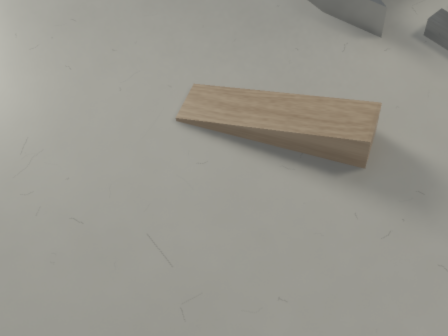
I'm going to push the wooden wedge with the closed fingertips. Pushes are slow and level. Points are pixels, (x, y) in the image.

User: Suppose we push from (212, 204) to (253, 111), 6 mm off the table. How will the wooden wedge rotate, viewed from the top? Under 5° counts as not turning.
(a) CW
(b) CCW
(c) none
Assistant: a

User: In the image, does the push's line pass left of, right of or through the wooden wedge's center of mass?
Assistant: Left of it

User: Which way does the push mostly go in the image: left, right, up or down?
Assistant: up
